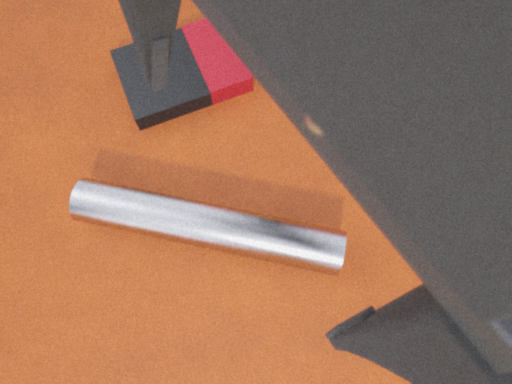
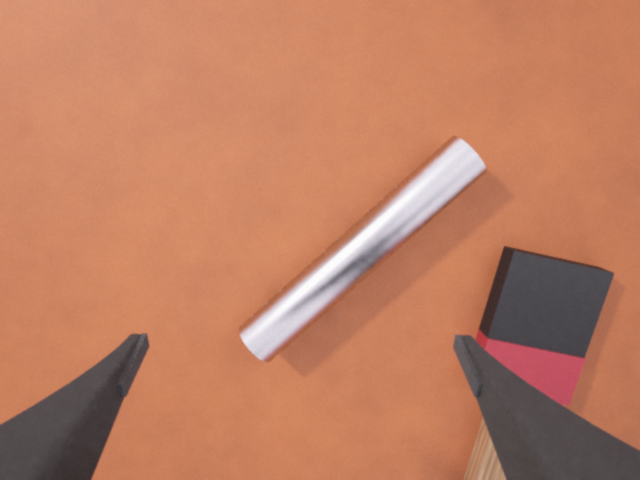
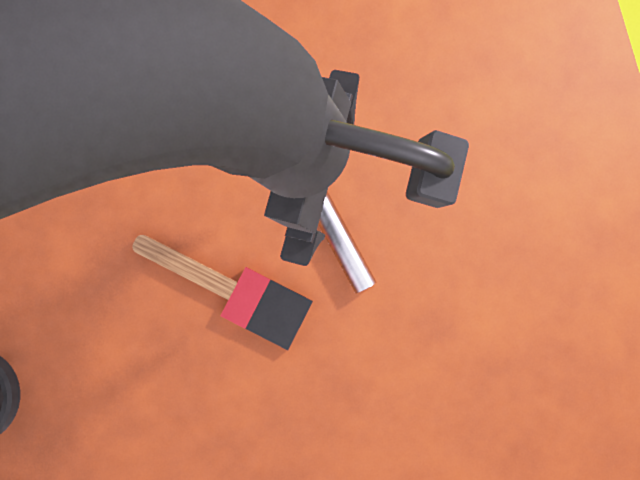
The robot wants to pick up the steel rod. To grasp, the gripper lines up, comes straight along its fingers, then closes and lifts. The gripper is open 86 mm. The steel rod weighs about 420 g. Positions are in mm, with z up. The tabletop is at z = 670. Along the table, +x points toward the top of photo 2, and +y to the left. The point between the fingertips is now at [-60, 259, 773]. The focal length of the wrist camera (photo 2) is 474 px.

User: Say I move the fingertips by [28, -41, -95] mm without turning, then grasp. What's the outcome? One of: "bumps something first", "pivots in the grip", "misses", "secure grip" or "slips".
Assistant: pivots in the grip

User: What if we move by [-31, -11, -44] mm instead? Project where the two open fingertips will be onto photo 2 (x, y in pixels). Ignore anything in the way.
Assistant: [219, 368] and [441, 368]
